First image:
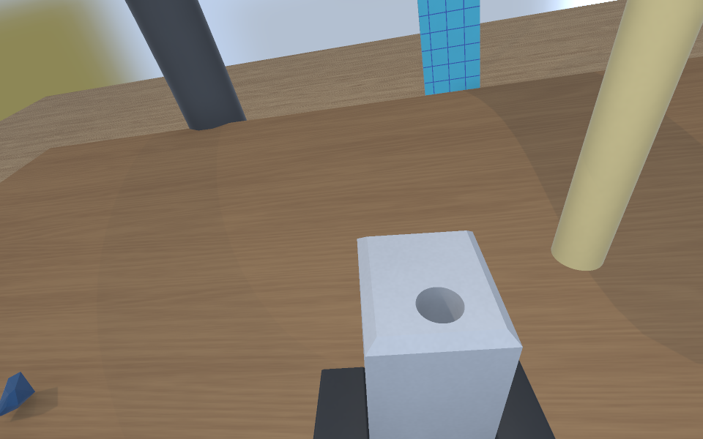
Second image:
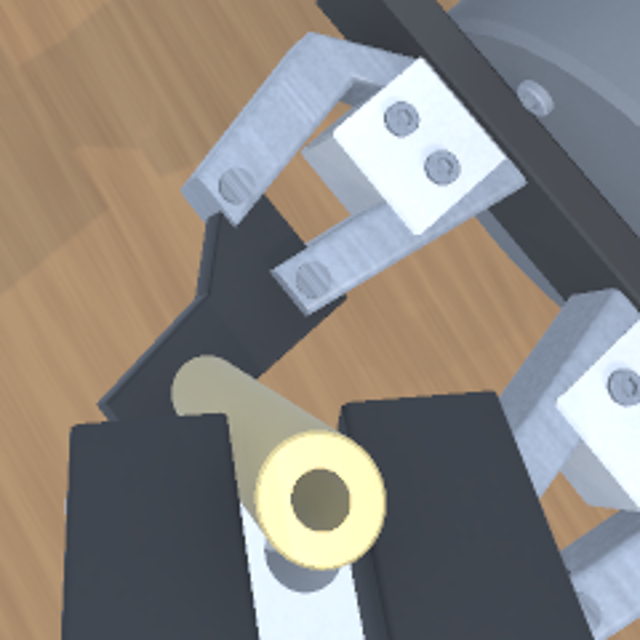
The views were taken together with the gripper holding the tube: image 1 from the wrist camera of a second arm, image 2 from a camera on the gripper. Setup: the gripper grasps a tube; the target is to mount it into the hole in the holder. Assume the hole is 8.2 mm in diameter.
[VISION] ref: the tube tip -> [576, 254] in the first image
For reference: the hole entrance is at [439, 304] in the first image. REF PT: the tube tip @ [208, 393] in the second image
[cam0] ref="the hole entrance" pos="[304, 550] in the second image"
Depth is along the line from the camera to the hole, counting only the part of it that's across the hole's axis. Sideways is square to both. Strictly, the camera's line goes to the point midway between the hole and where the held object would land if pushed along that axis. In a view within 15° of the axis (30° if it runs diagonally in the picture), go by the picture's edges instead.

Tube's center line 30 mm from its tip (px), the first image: [652, 44]
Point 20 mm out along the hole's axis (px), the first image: [450, 208]
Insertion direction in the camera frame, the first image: [0.05, 0.80, 0.59]
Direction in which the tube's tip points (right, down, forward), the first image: [0.05, 0.81, 0.59]
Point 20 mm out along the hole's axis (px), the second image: [339, 591]
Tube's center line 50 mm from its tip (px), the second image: [275, 457]
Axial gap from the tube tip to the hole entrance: 11.3 mm
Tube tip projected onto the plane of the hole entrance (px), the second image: [197, 384]
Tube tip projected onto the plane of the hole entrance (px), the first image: [558, 305]

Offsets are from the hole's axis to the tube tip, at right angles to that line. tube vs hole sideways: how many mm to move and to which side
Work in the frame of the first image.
18.2 mm, left

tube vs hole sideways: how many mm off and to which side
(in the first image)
18.2 mm, right
